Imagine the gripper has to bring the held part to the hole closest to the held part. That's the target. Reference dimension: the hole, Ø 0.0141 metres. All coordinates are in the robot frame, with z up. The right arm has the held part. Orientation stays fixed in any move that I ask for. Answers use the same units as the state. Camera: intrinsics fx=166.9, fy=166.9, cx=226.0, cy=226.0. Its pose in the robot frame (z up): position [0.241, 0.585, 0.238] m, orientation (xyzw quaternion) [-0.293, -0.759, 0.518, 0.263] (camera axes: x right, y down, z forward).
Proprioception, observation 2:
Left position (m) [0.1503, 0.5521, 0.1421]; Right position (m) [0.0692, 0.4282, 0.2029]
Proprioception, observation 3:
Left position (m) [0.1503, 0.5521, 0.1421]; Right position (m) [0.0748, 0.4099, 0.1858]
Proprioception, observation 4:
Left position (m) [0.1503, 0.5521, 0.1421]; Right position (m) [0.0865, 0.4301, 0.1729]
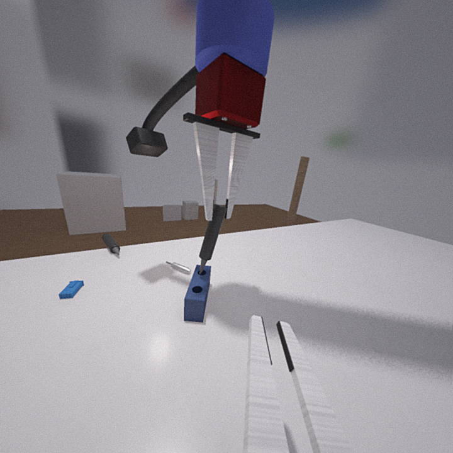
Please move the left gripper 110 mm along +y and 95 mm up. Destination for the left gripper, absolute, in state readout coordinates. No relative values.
[0.1503, 0.6621, 0.2371]
